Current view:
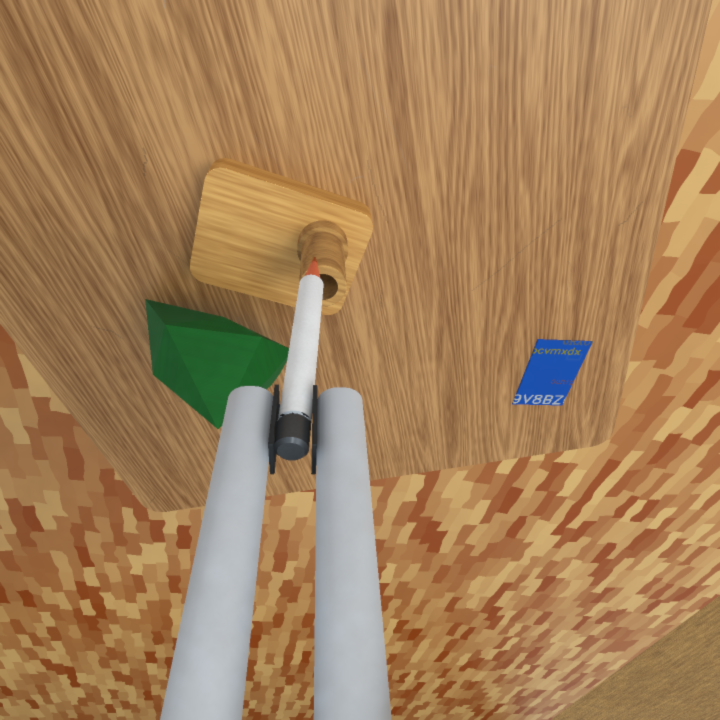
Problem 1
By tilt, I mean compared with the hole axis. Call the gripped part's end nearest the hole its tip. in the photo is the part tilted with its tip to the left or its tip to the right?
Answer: right
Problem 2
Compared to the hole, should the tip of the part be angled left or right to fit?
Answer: Left.
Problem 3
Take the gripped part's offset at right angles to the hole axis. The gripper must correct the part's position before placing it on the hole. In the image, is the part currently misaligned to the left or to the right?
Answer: To the left
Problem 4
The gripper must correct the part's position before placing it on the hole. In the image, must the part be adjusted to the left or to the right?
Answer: To the right
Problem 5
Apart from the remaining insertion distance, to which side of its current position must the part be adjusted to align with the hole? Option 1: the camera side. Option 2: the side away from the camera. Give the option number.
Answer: 2
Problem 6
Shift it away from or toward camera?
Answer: Away
